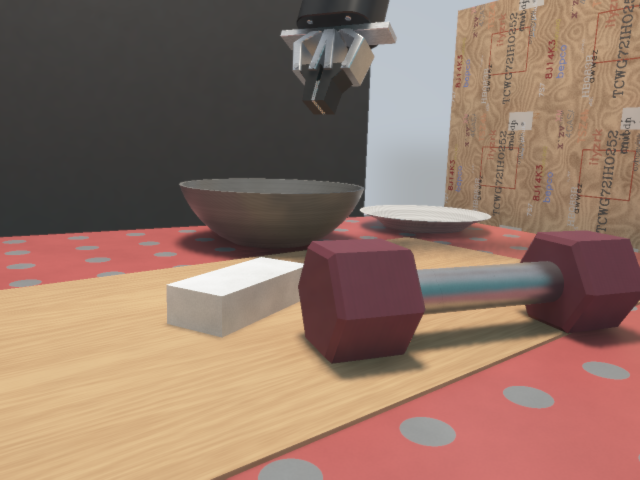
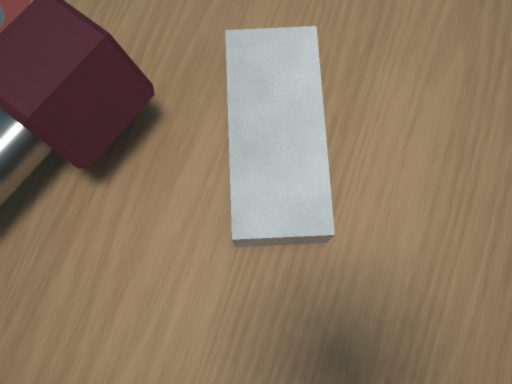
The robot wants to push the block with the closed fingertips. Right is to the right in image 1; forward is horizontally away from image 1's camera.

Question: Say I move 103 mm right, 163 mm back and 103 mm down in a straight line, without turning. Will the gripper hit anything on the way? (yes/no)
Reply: yes
